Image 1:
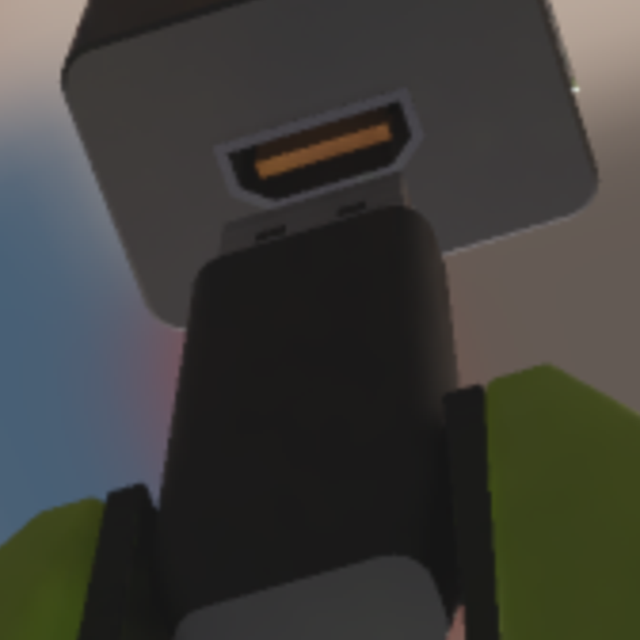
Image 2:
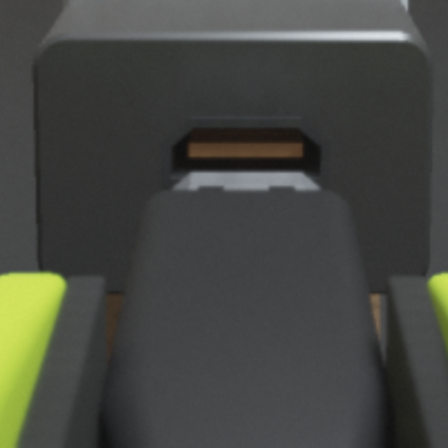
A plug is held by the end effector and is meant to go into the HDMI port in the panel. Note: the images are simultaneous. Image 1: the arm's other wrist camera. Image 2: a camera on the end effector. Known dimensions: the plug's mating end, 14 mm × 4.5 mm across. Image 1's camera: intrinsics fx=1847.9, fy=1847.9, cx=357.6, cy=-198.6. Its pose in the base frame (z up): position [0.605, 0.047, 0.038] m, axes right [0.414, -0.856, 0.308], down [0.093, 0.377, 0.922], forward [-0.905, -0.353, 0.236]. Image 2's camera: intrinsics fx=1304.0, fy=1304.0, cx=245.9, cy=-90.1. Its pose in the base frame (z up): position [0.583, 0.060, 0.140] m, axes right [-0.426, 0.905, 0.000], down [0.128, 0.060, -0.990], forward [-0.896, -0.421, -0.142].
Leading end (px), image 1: (321, 221)
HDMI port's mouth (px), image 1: (323, 155)
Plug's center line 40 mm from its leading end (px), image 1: (312, 560)
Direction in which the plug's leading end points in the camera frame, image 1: [-0.01, -0.24, 0.97]
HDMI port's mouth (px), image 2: (245, 152)
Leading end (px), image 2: (246, 195)
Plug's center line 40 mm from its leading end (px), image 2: (246, 442)
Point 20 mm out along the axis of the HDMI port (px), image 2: (245, 231)
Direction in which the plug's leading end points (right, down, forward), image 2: [0.00, -0.15, 0.99]
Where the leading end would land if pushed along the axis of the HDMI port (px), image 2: (246, 153)
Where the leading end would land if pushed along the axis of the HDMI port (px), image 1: (322, 154)
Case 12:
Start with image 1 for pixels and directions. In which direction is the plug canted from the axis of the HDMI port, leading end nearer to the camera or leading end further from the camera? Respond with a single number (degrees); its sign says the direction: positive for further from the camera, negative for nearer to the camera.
0.4
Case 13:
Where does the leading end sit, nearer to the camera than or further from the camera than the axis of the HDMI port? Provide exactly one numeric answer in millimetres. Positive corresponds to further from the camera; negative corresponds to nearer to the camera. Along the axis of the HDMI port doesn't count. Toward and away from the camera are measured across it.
0.0
